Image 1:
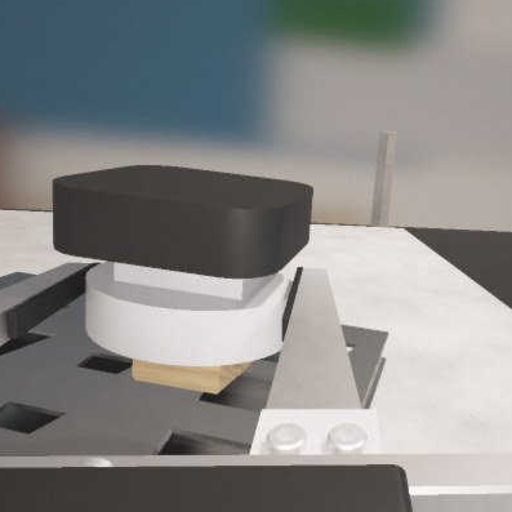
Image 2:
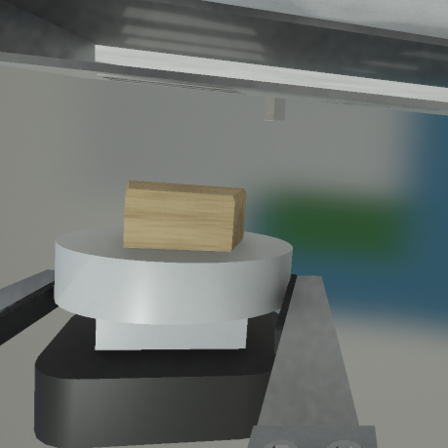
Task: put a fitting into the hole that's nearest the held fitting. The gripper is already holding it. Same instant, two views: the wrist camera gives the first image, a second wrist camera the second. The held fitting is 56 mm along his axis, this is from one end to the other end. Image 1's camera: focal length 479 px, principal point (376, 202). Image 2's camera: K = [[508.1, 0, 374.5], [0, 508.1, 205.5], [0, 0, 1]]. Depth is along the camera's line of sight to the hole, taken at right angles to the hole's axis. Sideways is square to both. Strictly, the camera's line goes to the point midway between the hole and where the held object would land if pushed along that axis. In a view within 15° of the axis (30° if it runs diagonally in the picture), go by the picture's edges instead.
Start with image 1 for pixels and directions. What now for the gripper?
Swing the fitting's rear end 2° away from the camera, pivoting on its tip. Turn it 4° clockwise, as seen from its rear end. Move the fitting 4.8 mm right and 2.5 mm toward the camera. Then slide it straight in.
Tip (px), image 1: (190, 372)
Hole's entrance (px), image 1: (203, 457)
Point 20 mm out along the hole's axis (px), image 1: (206, 395)
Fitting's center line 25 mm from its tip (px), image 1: (193, 292)
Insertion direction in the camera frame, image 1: [-0.09, 0.99, 0.14]
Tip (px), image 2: (185, 188)
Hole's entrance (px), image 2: (165, 81)
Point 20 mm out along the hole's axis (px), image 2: (163, 161)
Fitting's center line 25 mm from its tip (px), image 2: (180, 280)
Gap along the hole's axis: 26.5 mm
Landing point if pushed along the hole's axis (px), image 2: (188, 83)
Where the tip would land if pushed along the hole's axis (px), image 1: (186, 453)
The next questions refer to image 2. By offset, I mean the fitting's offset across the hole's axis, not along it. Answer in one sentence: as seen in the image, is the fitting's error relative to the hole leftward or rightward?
Its error is rightward.
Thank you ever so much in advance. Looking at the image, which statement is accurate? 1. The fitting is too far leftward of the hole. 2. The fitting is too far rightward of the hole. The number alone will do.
2
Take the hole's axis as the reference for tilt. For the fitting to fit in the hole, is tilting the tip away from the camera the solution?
No
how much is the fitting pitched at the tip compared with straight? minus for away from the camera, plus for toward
-2°
